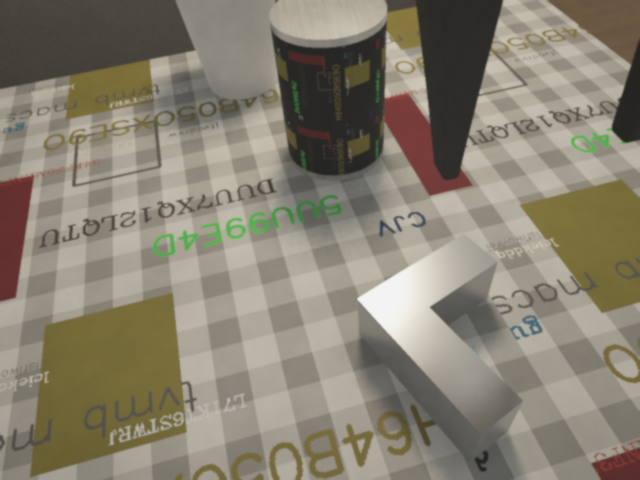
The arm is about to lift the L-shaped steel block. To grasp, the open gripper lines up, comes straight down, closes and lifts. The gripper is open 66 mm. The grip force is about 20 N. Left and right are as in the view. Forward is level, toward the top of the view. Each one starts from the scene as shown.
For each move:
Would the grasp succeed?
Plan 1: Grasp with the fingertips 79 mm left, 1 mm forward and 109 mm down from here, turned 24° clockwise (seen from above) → No
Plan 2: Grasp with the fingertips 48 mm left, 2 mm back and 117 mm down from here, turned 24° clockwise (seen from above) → Yes
